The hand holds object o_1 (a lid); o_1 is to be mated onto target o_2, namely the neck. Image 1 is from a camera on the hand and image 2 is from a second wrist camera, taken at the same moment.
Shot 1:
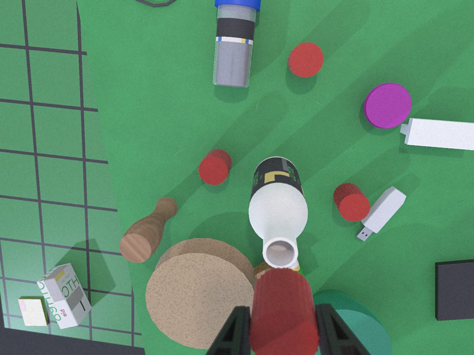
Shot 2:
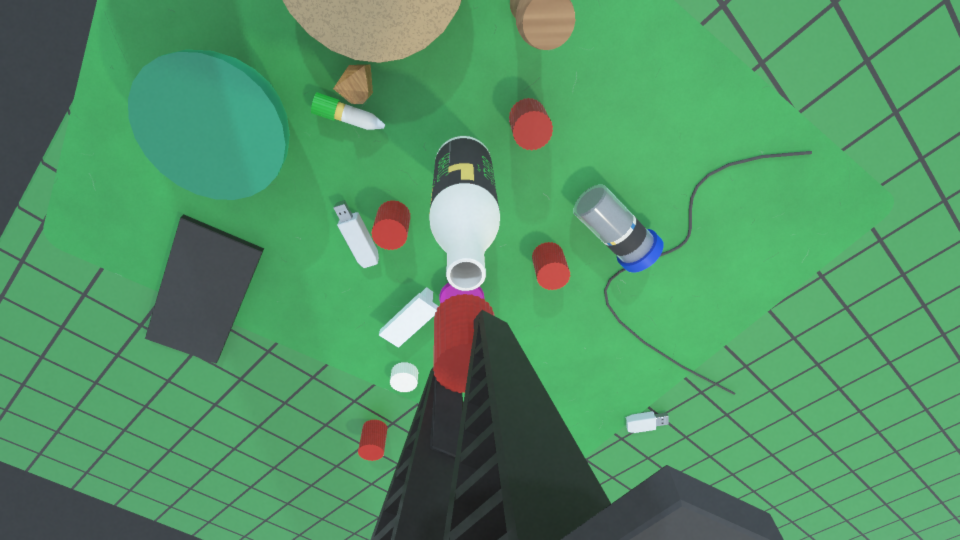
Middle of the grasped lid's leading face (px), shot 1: (282, 292)
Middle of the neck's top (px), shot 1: (280, 253)
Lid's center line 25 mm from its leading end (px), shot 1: (283, 336)
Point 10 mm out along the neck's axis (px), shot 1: (280, 264)
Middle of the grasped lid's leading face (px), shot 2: (464, 318)
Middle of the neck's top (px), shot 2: (466, 275)
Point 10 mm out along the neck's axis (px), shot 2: (466, 288)
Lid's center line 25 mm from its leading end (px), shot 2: (467, 364)
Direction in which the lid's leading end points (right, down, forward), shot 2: [-0.05, -0.54, 0.84]
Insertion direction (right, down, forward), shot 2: [-0.02, -0.54, 0.84]
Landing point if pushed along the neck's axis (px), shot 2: (463, 273)
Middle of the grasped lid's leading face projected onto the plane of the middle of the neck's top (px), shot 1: (280, 255)

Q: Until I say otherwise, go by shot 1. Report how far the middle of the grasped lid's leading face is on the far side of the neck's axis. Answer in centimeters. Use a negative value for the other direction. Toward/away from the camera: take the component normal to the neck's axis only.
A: +0.13

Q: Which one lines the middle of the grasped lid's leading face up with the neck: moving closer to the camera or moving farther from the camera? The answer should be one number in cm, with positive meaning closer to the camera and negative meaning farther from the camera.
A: +0.13

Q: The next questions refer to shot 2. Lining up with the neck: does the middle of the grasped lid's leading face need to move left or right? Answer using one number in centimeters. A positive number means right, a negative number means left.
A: +0.11
